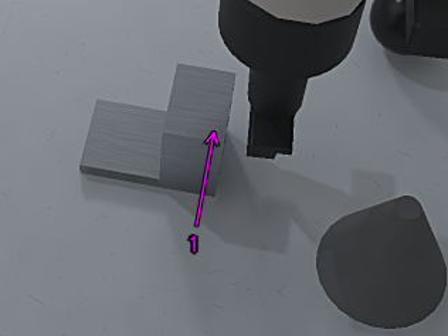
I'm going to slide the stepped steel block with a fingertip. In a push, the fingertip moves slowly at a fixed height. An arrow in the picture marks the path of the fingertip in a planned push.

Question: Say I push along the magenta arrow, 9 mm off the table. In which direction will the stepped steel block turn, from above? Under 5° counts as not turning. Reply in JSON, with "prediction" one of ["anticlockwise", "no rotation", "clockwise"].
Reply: {"prediction": "anticlockwise"}
